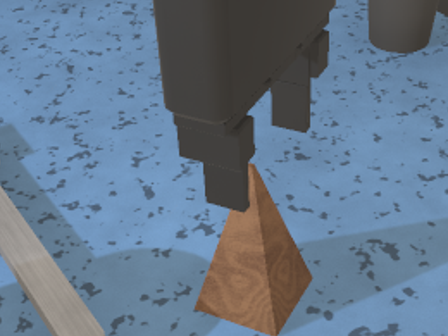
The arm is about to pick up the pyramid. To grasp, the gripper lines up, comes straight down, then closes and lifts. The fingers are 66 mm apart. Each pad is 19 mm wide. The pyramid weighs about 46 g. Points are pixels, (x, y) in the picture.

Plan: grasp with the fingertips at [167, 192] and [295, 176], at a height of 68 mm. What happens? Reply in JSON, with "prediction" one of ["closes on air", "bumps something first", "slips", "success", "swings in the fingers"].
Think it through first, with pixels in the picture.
Way in: clear.
The fingers overlap it by 17 mm from their tips.
They meet a corner or a slope.
That's too steep for friction to hold.
Answer: {"prediction": "slips"}
